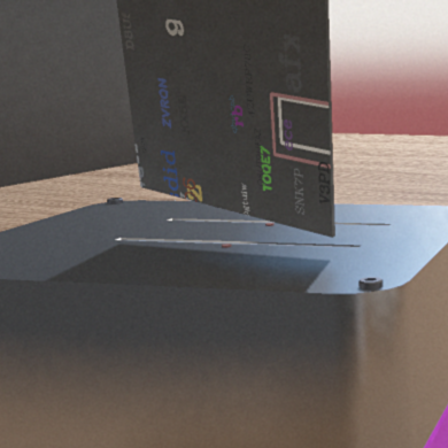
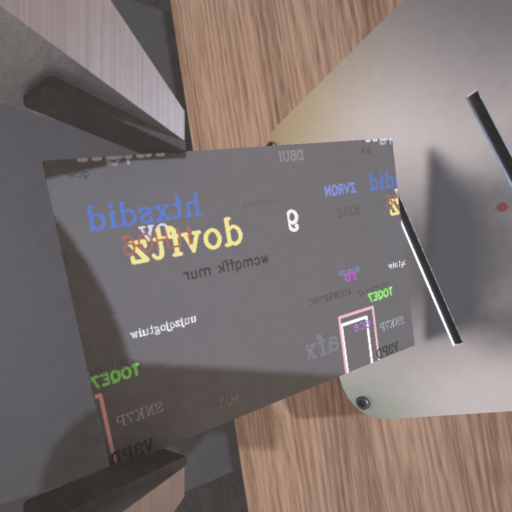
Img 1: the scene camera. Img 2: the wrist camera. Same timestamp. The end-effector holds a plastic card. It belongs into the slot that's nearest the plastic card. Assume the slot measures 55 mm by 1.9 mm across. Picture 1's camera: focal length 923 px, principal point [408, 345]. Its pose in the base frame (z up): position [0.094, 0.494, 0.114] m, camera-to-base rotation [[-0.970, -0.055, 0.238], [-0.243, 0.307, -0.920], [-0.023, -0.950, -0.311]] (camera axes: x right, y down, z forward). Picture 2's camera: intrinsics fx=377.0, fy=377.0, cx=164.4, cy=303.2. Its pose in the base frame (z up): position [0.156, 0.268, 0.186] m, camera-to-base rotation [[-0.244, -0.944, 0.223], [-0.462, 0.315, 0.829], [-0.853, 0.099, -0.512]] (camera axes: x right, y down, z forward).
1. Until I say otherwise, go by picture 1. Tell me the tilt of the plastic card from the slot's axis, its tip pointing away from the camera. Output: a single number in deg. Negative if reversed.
+10
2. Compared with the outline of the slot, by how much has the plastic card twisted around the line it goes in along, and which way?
Clockwise, 19°.
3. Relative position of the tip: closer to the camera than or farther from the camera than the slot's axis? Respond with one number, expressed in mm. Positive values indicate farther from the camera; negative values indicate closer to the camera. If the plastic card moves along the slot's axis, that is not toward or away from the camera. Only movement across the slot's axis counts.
+0.2
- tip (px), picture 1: [231, 210]
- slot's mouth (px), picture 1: [234, 242]
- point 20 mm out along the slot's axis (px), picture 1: [226, 146]
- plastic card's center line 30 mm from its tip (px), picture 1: [219, 64]
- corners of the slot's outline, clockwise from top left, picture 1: [118, 239], [123, 238], [357, 245], [354, 247]
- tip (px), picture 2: [402, 245]
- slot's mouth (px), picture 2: [415, 245]
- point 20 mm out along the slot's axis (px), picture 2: [373, 246]
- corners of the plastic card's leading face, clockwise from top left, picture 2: [389, 144], [393, 143], [414, 340], [411, 339]
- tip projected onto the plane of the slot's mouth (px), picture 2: [415, 244]
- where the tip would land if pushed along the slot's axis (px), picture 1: [234, 242]
